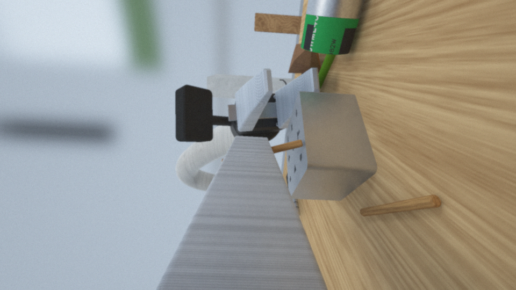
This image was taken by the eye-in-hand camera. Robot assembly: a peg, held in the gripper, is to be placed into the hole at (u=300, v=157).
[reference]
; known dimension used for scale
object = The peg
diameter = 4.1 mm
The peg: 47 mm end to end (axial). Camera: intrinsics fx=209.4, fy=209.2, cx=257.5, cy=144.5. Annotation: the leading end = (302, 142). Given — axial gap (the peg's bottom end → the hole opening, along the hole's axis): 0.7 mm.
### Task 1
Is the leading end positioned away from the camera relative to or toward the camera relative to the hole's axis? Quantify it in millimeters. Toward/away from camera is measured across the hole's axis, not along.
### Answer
Unclear from this view: somewhere between 9.0 mm toward and 1.0 mm away. I'd look again from closer, or from another side.
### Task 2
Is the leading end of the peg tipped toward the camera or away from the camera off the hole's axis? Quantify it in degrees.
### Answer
Unclear from this view: probably between 33.0 degrees toward and 0.0 degrees. A closer look or another angle would help.
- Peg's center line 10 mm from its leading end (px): (284, 147)
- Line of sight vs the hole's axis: 76.4 degrees
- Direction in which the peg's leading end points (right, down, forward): [0.96, -0.24, -0.17]
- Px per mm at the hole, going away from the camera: 0.4
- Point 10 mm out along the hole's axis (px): (283, 156)
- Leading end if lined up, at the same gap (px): (299, 157)
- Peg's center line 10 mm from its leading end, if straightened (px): (284, 141)
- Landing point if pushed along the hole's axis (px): (303, 142)
